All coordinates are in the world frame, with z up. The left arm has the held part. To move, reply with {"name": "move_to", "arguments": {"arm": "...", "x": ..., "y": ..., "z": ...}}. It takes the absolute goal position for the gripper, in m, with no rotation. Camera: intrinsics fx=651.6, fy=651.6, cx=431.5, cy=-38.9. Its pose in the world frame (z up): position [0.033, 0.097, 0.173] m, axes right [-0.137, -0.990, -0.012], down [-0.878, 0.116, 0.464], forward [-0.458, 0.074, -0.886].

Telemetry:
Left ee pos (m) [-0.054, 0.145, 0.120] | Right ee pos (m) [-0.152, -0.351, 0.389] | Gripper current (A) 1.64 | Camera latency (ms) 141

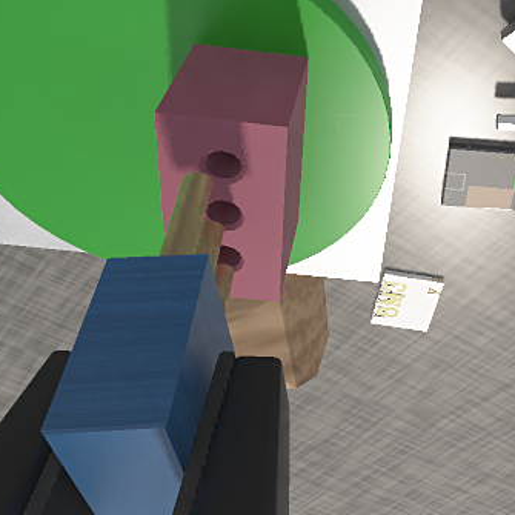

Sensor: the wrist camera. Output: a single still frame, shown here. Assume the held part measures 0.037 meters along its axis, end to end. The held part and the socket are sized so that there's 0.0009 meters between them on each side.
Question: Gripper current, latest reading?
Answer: 1.64 A
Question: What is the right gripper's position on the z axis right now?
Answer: 0.389 m
